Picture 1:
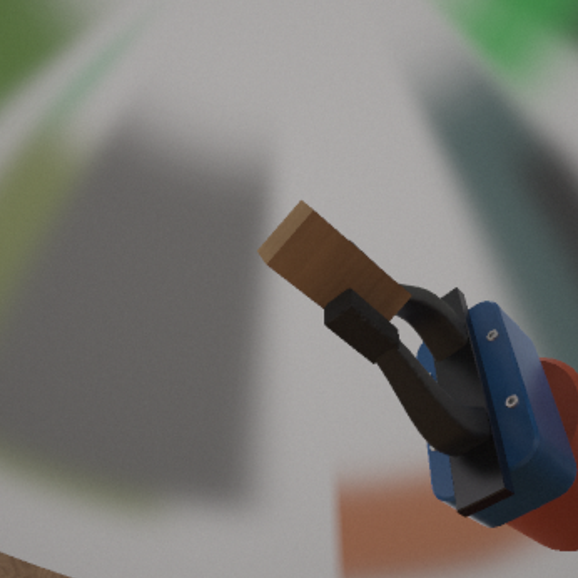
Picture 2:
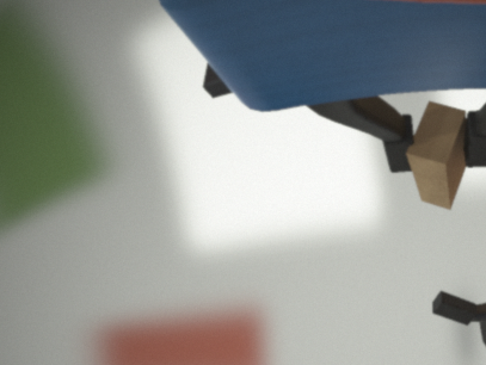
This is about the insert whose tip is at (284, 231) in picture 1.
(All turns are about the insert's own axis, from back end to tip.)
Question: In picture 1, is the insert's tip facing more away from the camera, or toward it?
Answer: Toward
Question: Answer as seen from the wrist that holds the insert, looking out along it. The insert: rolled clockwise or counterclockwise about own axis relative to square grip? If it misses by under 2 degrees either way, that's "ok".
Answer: Clockwise
